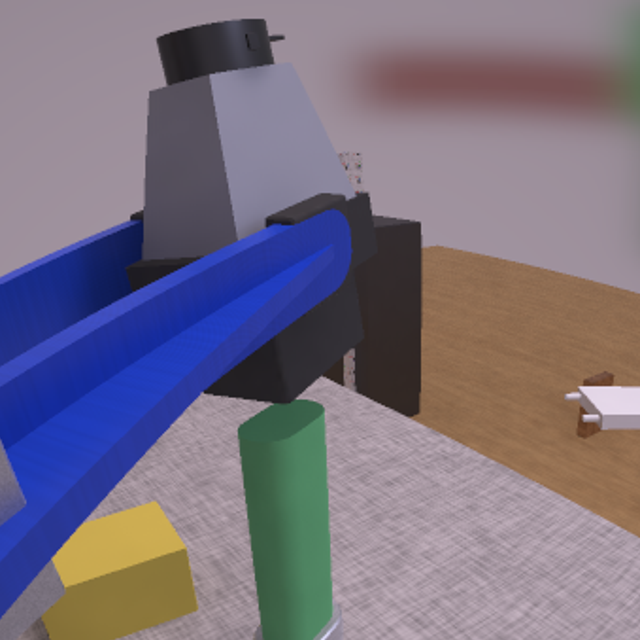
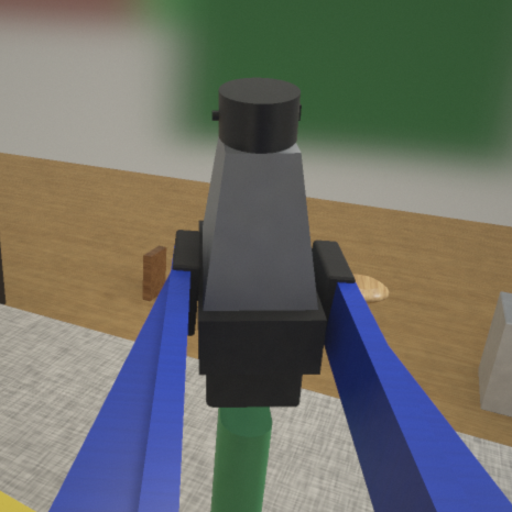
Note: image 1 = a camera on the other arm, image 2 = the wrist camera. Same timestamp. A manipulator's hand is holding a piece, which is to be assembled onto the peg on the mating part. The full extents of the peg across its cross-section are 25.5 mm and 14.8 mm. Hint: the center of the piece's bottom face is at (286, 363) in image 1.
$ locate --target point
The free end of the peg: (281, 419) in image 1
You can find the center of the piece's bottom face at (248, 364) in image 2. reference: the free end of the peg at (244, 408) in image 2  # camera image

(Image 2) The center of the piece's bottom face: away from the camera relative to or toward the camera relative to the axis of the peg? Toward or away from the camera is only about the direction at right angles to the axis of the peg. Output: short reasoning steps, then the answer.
Image 2: leading end at (248, 364), peg at (244, 408)
Image 1: leading end at (286, 363), peg at (281, 419)
Let g be the gap along the axis, d the offset away from image 2's camera, and s the offset to the right in image 2
s ≈ -0.3 mm
In image 2 it looks 12.5 mm out along the axis: 0.81 g + 0.59 d = 12.5
In image 1 it looks 2.0 mm across the axis (right is positive): 0.69 d + 0.72 s = 2.0
Solving: g = 13.1 mm, d = 3.2 mm
Answer: away
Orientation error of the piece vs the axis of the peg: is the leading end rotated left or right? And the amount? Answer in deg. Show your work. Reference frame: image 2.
Leading end at (248, 364)
50 mm back along its center line: (254, 205)
If it were straight, that would be at (264, 197)
The difference has a component of 8.9 px left
At about 4.01 px/mm, that's 8.9 / 4.01 = 2.2 mm
Its upper end leans asin(2.2 / 50) = 3° that way, so its leading end points right
Answer: right, 3 degrees
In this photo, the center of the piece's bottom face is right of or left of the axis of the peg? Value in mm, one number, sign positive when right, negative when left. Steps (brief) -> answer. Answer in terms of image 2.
Leading end at (248, 364), peg at (244, 408)
Gap along the axis ≈ 13.1 mm
Pushed straight on, it lands at (244, 402)
Its miss has a component of 1.0 px left
Scale that way ≈ 3.39 px/mm
Offset = 1.0 / 3.39 = 0.3 mm
Answer: -0.3
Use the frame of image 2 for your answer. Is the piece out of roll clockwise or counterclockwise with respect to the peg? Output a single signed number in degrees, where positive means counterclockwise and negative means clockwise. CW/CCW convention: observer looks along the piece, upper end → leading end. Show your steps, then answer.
Across its leading end, its midline runs from (205, 364) to (291, 364)
Matched to the peg, that would run from (205, 364) to (291, 364)
So it's rolled about 0°
Answer: 0
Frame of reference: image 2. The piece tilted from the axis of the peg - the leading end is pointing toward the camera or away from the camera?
away
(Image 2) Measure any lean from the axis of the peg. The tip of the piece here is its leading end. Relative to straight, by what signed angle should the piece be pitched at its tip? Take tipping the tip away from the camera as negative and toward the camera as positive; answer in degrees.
+8°
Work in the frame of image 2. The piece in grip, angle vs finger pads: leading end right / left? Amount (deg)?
right, 5 degrees
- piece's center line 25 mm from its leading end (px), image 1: (264, 262)
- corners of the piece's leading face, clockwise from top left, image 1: (199, 394), (284, 330), (366, 336), (288, 406)
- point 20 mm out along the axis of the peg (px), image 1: (275, 339)
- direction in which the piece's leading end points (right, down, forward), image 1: [0.18, 0.80, 0.57]
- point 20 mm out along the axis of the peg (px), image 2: (250, 349)
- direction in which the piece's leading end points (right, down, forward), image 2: [0.02, 0.87, 0.50]
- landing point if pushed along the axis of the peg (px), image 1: (289, 414)
